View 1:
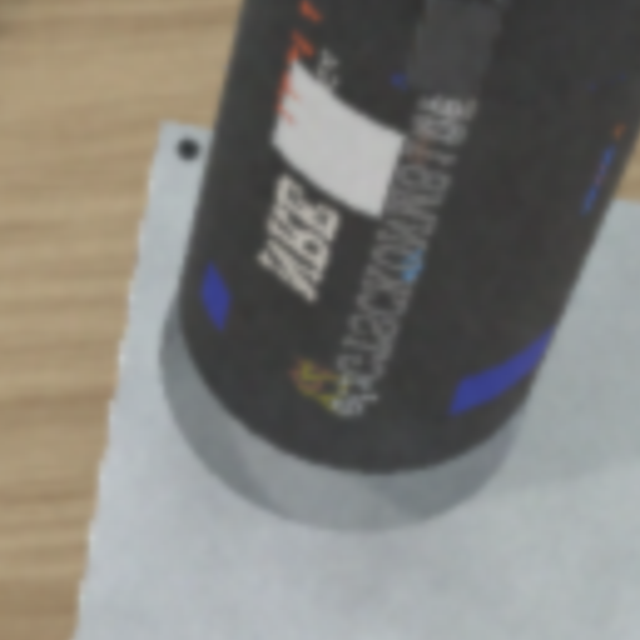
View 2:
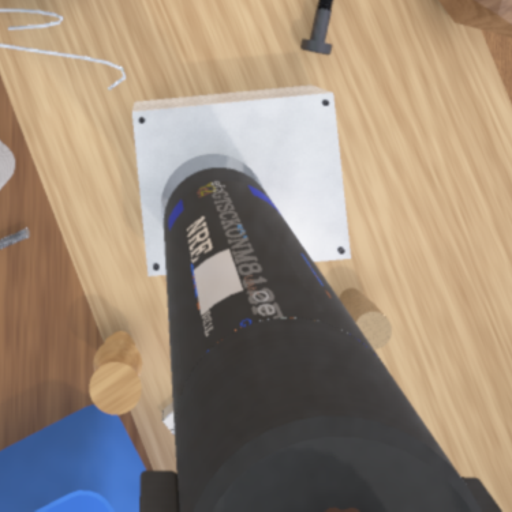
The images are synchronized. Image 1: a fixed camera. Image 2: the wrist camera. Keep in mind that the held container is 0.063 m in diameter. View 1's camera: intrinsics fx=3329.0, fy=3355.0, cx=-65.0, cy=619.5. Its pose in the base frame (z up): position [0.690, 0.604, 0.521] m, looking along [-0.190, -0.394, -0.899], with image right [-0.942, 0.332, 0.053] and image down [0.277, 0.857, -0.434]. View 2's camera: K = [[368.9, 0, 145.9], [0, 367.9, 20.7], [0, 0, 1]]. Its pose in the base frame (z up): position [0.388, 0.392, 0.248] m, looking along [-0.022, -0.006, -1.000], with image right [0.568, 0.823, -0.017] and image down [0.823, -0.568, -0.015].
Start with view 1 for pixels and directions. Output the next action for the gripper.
It's lined up and straight, so slide it straight in.
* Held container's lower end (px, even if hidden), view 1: [360, 316]
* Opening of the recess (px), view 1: [344, 366]
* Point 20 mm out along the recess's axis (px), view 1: [363, 306]
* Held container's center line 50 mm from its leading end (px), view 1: [414, 150]
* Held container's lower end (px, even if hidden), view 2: [218, 221]
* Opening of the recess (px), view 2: [213, 206]
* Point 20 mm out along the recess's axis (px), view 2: [219, 224]
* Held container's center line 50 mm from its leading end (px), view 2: [239, 283]
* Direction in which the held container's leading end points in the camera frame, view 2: [0.02, 0.01, 1.00]
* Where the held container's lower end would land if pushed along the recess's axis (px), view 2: [213, 206]
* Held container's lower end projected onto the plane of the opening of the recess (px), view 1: [344, 366]
